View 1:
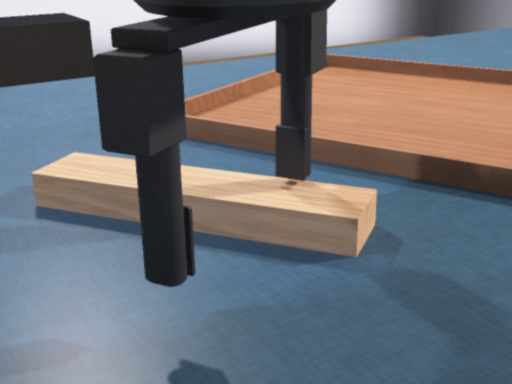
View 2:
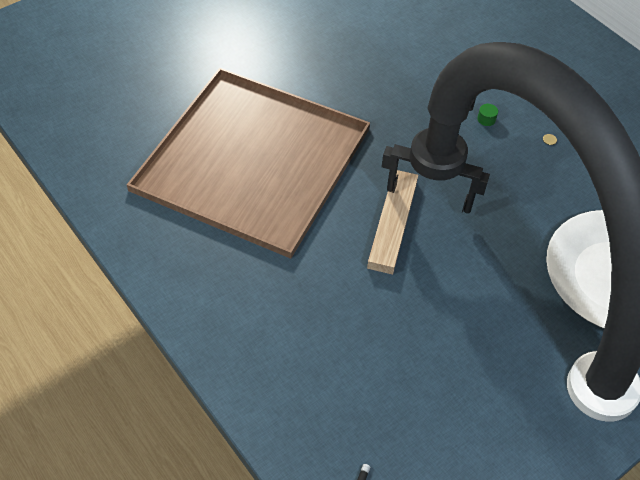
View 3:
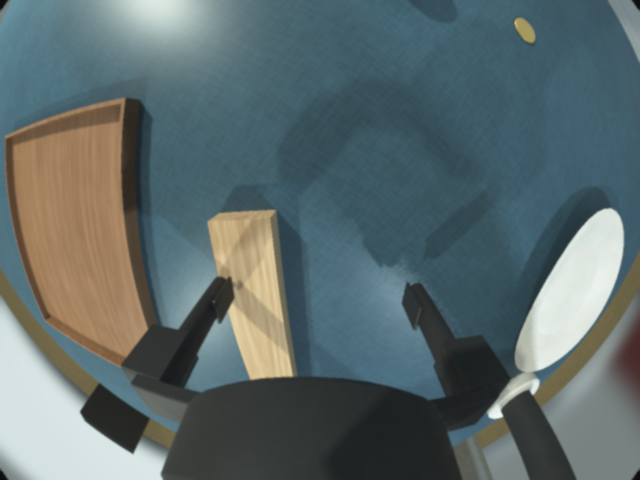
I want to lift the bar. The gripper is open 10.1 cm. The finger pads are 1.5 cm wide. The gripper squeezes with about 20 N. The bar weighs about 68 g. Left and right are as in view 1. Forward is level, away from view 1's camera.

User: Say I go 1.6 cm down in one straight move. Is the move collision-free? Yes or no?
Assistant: No
